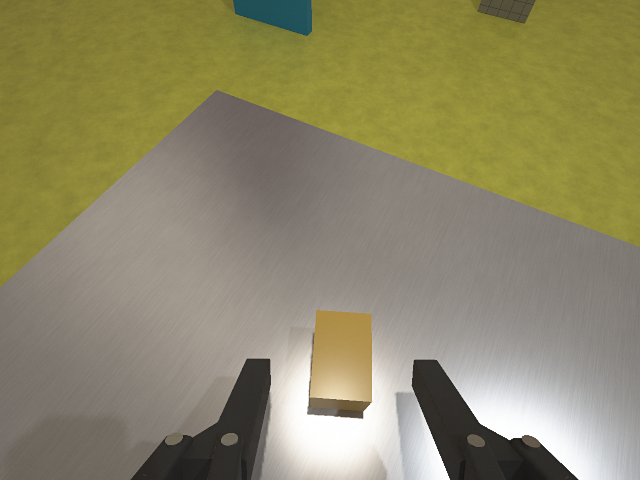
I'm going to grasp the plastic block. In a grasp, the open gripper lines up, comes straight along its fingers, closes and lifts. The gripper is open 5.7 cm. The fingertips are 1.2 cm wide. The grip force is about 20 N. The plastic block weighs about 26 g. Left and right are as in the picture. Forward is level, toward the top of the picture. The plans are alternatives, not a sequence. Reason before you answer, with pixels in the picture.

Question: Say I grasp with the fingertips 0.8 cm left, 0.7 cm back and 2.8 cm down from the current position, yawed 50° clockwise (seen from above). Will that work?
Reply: Open fingertips: (284, 354) and (365, 459)
Their height above the table: 1.2 cm
Way in: clear.
The fingers overlap it by 1.1 cm from their tips.
They meet a corner or a slope.
That's too steep for friction to hold.
Answer: No

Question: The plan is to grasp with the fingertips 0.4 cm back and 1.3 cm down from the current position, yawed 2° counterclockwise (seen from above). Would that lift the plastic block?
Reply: Open fingertips: (273, 391) and (407, 388)
Their height above the table: 2.7 cm
Way in: clear.
The fingers overlap it by 0.5 cm from their tips.
Width at the pads: 2.6 cm
Once gripped, the pads press on it head-on.
Weight: about 26 g
Center of mass: (340, 361)
The pads can hold that.
Answer: Yes

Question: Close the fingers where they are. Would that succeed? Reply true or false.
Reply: Open fingertips: (270, 372) and (412, 373)
Their height above the table: 4.0 cm
Way in: clear.
Between the pads: nothing. They close 0.9 cm short of it.
Answer: false
